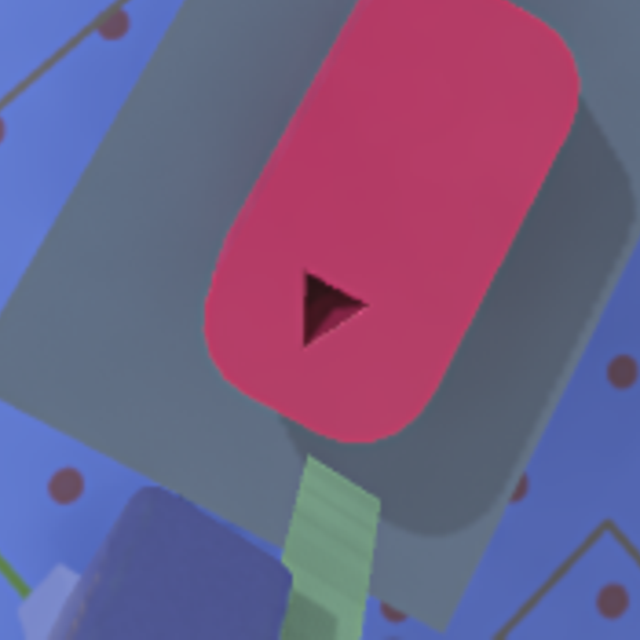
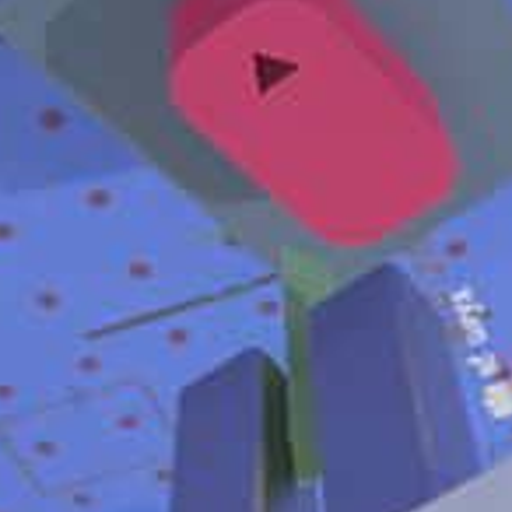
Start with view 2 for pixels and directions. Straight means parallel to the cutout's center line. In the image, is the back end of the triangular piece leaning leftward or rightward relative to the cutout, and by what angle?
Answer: Leftward, 3°
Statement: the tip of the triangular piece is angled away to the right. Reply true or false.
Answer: true
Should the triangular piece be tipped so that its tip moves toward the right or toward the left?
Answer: Its tip should move toward the left.
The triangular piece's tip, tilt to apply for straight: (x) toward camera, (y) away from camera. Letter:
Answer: x
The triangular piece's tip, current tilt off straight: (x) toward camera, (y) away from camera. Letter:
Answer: y
